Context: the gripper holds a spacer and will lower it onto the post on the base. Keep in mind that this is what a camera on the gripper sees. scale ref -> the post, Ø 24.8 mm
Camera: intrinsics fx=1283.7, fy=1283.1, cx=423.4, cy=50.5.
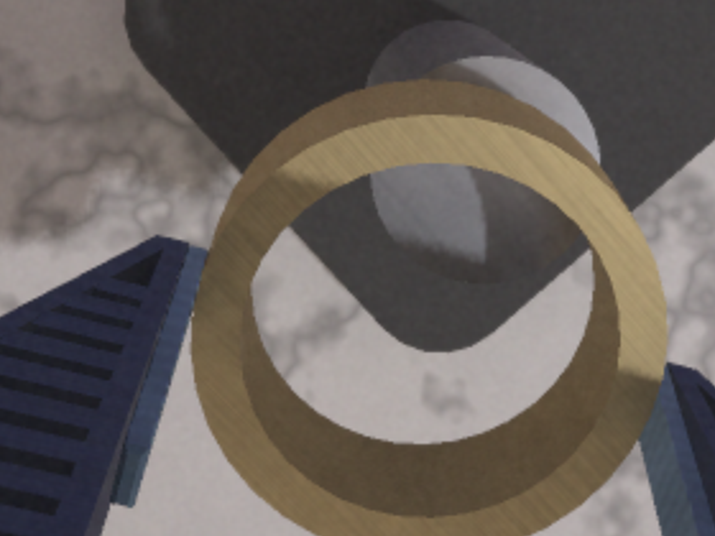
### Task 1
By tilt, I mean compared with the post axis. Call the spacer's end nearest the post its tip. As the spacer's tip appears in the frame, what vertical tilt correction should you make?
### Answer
Tip tilted down

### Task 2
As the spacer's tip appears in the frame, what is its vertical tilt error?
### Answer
Tip tilted up

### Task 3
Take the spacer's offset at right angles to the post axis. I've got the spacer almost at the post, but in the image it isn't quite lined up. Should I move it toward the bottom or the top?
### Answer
top

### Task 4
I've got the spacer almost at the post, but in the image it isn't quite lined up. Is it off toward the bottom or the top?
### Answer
bottom

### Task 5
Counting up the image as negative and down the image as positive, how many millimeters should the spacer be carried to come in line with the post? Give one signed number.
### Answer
-11 mm

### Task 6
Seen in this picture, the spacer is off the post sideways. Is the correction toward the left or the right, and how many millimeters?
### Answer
Toward the right, 7 mm

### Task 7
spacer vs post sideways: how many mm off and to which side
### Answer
7 mm, left
